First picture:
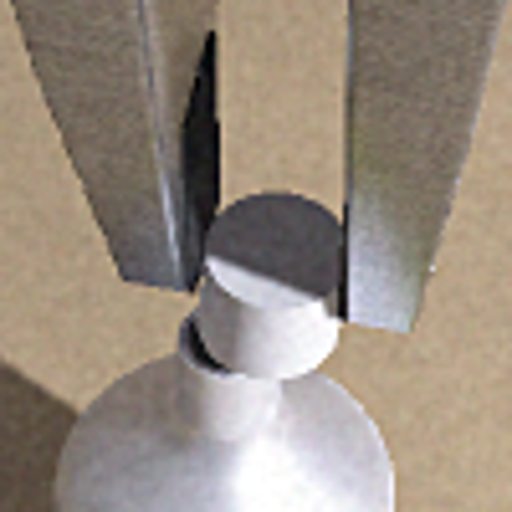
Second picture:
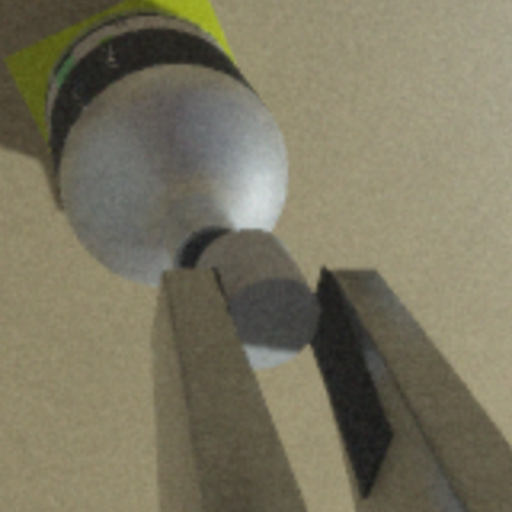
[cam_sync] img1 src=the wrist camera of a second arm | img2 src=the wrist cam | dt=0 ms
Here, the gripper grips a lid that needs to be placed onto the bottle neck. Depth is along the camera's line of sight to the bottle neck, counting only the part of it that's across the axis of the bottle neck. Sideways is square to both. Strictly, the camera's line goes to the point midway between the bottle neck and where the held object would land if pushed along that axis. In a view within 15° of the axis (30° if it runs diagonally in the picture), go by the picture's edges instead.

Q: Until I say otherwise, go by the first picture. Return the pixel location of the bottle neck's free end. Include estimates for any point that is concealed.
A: [229, 336]
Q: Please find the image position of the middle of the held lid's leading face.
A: [267, 324]
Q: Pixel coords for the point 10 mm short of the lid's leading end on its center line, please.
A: [274, 269]
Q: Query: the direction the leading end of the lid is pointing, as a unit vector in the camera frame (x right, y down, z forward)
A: [0.05, 0.50, 0.87]
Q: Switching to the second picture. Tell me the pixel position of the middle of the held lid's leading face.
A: [242, 272]
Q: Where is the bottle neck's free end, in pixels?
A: [210, 260]
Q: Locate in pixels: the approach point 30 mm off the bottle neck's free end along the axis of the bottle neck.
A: [257, 372]
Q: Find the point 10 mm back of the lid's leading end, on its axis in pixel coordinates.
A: [261, 310]
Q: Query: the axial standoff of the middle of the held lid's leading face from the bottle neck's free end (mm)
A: 3 mm
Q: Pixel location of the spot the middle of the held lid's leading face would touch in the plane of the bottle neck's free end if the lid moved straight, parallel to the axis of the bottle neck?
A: [237, 260]
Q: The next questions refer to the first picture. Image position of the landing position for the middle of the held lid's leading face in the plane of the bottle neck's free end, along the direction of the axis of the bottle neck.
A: [266, 344]
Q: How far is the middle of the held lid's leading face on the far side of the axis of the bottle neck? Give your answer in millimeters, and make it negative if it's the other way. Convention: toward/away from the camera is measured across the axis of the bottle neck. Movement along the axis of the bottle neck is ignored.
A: -1
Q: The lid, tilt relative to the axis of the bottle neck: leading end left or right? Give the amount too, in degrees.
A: left, 3°
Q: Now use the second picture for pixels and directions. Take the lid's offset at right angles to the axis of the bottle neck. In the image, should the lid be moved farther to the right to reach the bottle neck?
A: No
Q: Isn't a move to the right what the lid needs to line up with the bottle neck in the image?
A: No
